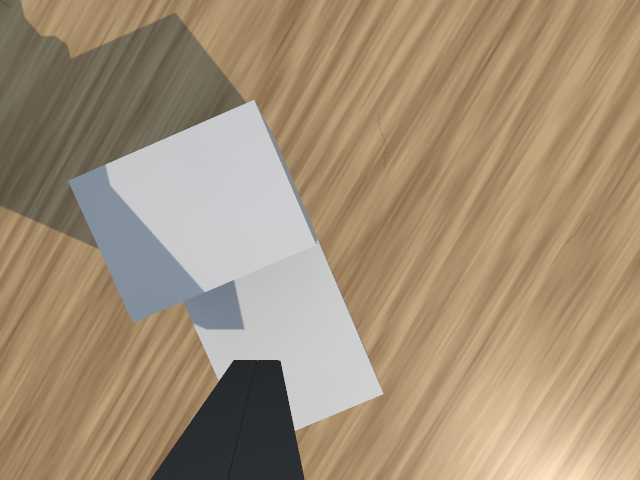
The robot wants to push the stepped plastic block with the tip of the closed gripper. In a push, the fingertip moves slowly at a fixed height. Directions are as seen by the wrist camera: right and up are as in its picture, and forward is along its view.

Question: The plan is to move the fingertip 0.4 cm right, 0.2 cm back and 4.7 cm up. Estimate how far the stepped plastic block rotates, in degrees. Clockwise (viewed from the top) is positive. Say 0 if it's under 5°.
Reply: -11

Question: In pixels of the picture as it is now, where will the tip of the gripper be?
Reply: (272, 211)

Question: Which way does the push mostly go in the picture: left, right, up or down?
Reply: up

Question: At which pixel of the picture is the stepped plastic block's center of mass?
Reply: (239, 255)

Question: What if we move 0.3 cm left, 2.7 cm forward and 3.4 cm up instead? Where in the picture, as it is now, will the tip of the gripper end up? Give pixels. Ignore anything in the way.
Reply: (264, 253)

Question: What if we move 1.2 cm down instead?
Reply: (259, 422)

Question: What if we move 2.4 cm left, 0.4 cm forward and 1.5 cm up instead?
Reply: (179, 323)

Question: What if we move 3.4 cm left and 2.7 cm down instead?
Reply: (137, 475)

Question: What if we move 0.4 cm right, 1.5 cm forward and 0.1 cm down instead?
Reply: (279, 364)

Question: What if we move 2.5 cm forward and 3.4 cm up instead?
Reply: (271, 254)
